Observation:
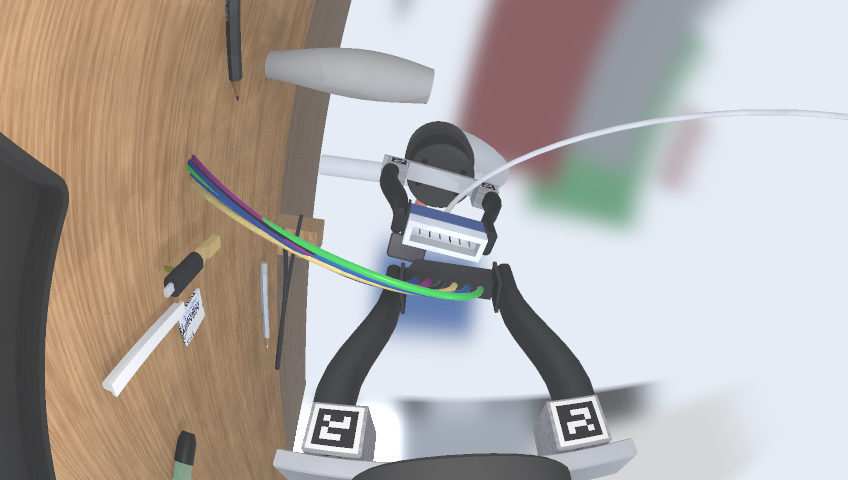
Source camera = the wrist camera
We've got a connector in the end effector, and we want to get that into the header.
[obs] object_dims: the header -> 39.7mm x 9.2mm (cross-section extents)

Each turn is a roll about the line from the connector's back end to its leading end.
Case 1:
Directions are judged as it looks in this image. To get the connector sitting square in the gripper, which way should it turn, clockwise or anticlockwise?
anticlockwise
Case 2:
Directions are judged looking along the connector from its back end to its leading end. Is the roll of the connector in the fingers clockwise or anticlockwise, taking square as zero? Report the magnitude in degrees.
6° clockwise
